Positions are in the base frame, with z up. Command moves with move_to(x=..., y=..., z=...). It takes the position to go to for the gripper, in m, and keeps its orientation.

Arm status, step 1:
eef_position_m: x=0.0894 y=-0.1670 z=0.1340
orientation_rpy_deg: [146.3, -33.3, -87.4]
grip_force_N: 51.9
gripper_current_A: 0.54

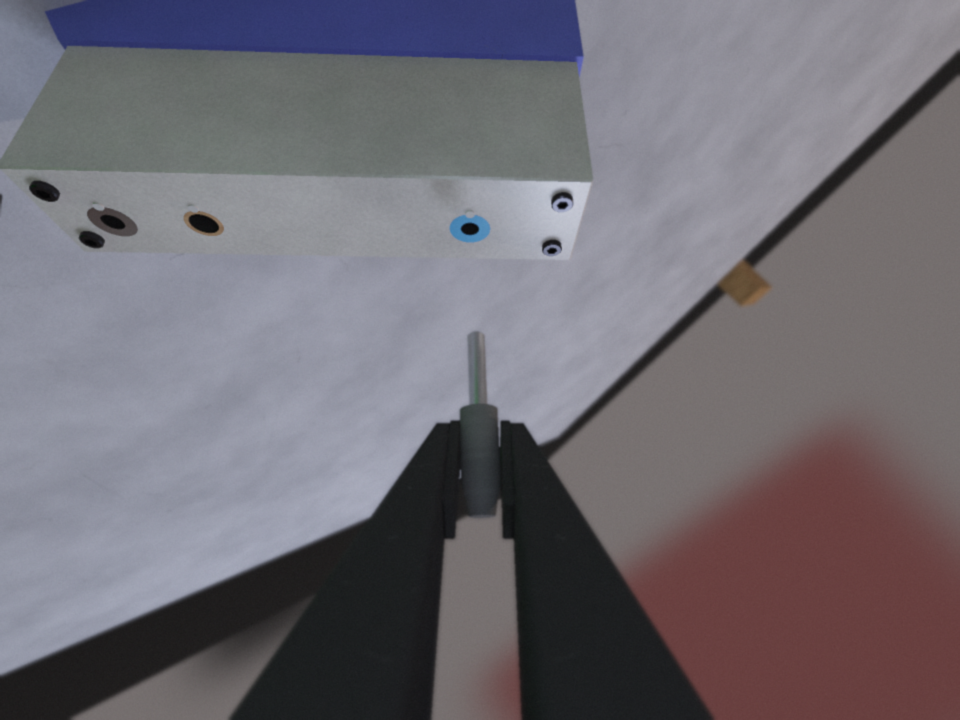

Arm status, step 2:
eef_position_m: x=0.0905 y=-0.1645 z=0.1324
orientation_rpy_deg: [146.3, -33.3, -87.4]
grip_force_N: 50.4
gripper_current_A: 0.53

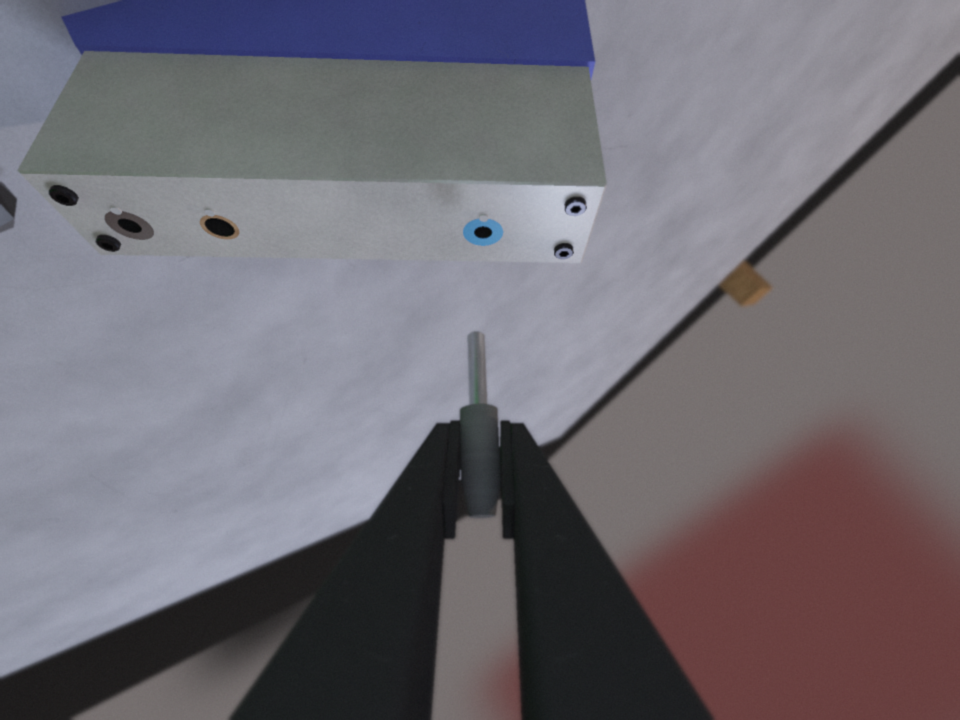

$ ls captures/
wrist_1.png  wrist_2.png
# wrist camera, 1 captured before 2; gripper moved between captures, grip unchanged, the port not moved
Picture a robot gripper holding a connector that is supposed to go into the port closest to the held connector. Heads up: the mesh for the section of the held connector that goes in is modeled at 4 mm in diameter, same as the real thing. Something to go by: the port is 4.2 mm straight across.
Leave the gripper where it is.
move_to(x=0.0905, y=-0.1645, z=0.1324)

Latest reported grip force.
50.4 N

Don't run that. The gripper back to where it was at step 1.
move_to(x=0.0894, y=-0.1670, z=0.1340)
